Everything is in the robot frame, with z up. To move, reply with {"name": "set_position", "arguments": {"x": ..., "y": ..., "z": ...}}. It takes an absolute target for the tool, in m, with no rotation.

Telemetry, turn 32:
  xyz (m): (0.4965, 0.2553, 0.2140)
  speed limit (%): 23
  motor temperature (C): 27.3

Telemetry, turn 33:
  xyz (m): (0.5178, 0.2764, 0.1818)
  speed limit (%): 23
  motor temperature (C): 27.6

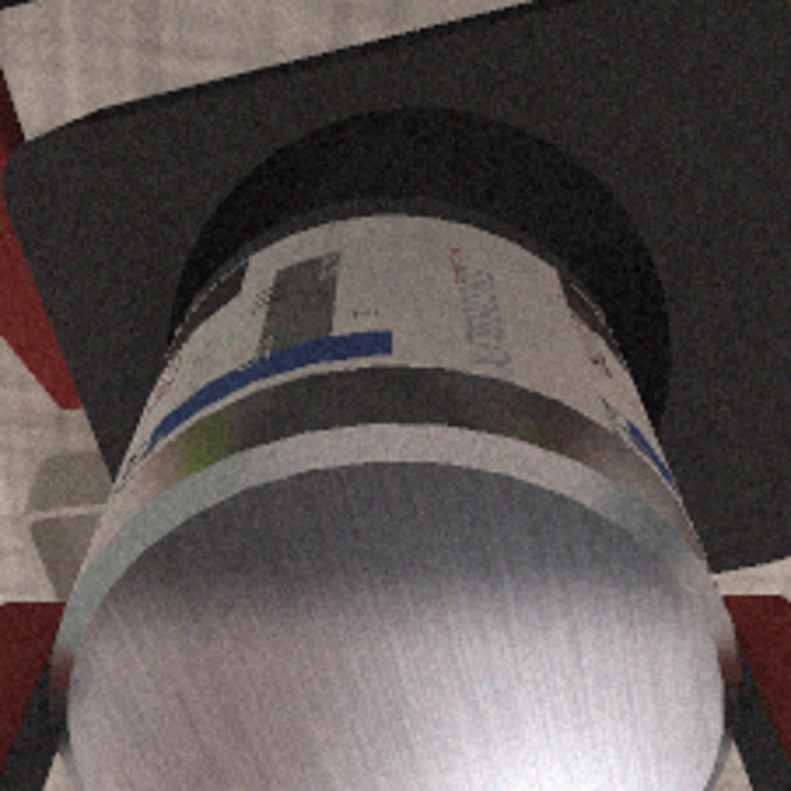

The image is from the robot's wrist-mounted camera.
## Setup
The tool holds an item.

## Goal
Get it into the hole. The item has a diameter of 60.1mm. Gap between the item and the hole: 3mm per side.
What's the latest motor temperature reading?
27.6 C
